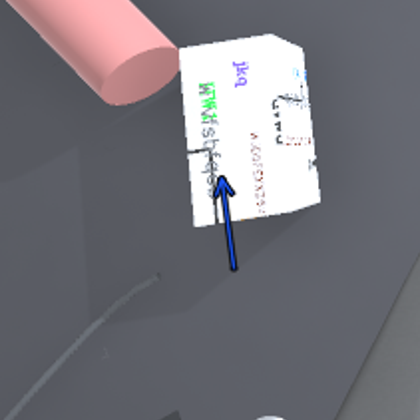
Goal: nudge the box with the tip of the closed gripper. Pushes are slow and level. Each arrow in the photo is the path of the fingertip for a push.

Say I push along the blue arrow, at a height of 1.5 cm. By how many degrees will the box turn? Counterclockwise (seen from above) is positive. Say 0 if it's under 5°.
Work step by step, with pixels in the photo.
The push goes from [233, 268] to [221, 178].
In the photo, it goes mostly up.
The center of mass is at [253, 129].
The push's line passes left of the center of mass.
Pushing up, left of the center of mass, turns it clockwise.
Answer: -13
